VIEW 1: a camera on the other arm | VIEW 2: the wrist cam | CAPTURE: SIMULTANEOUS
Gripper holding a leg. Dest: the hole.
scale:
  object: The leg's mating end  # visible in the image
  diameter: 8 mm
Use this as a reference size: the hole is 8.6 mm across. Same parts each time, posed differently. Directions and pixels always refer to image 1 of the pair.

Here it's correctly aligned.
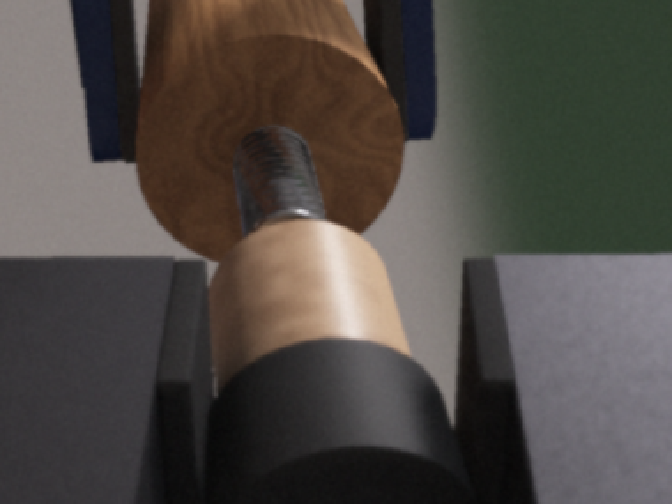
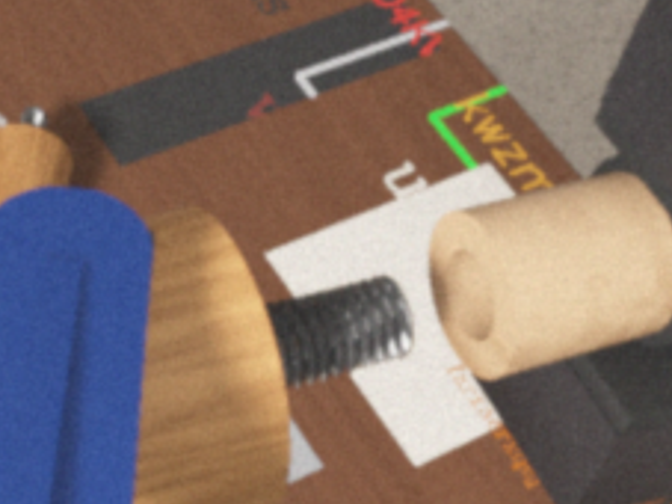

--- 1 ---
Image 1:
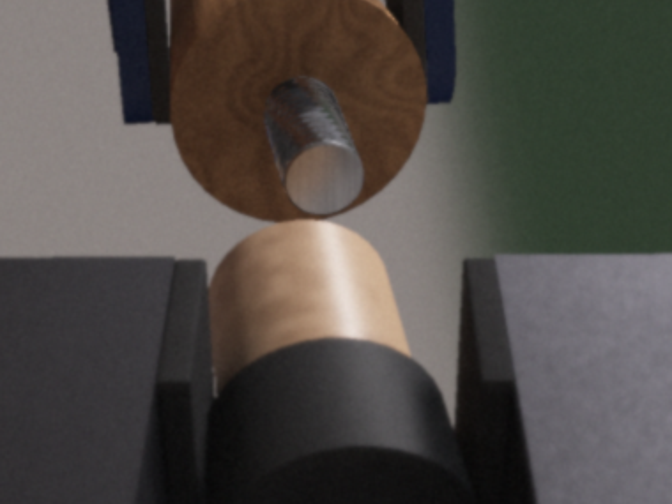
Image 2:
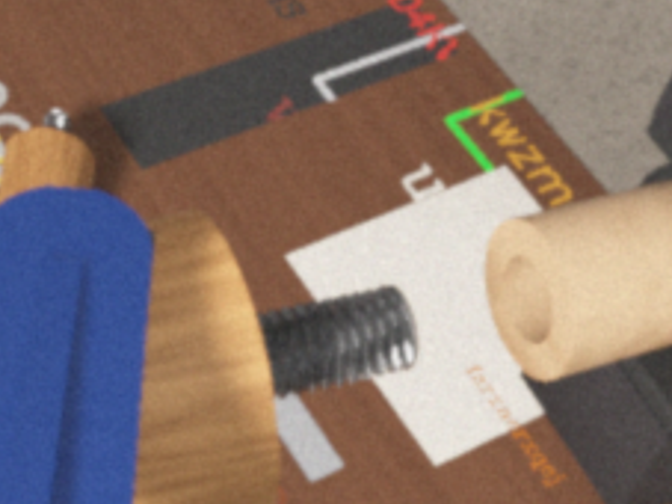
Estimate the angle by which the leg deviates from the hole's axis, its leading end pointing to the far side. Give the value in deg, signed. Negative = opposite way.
-3
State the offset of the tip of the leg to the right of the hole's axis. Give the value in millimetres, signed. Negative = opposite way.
+4.5
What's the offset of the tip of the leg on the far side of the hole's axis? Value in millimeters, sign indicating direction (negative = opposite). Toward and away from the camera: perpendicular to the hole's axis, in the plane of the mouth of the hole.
-1.5
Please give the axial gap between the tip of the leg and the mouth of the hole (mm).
15.6

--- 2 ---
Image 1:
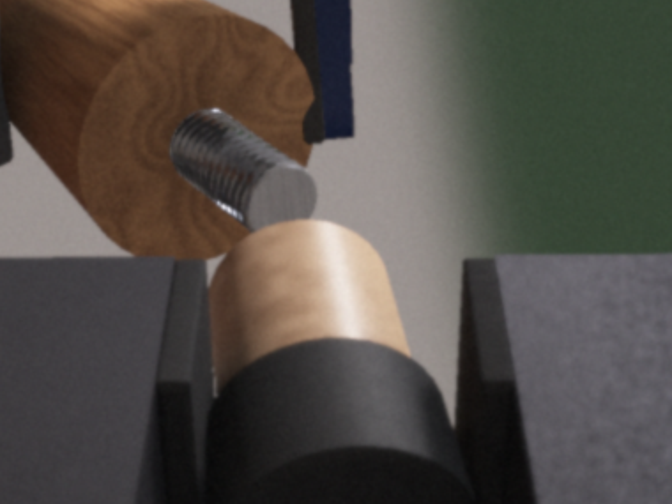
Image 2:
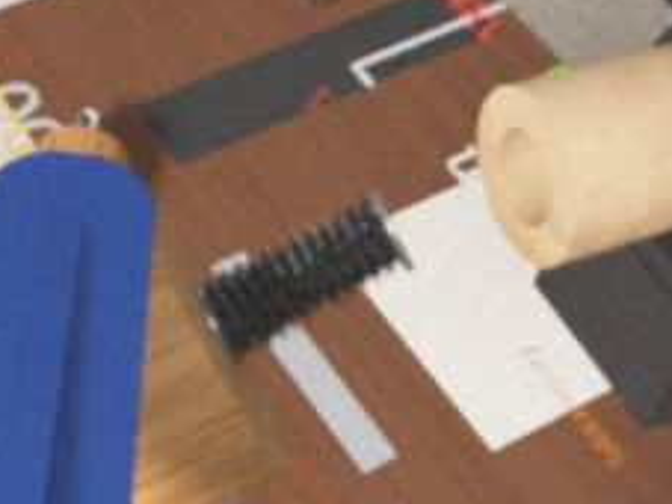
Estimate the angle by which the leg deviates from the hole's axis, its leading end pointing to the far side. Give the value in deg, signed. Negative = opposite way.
-2
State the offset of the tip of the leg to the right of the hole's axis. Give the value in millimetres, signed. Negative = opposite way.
+0.2
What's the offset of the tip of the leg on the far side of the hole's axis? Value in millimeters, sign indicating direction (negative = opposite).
-1.4
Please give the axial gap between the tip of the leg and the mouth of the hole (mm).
13.1

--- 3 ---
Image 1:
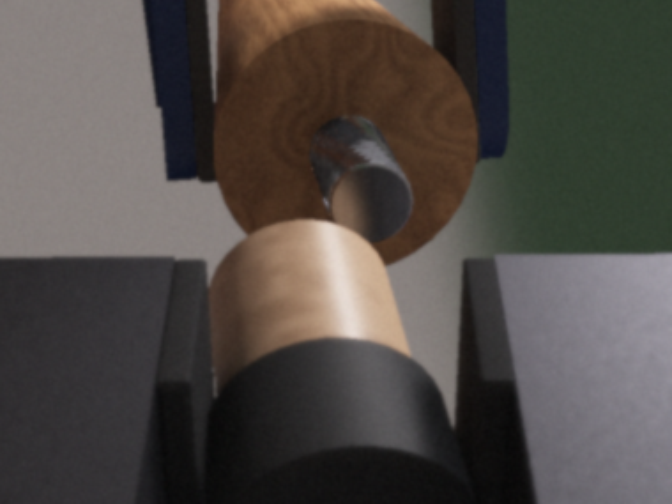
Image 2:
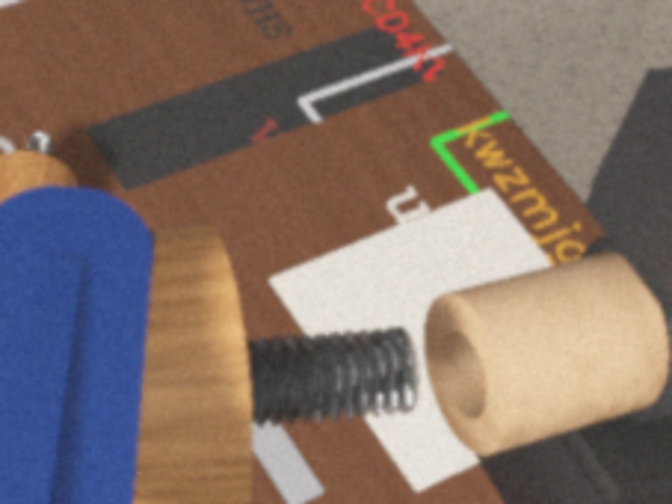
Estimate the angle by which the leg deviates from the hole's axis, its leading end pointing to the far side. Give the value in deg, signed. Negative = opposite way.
-12
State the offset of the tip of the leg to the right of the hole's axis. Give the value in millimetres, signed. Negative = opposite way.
+8.2
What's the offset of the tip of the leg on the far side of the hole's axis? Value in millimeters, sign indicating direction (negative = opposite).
-1.6
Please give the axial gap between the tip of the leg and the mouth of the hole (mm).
9.2
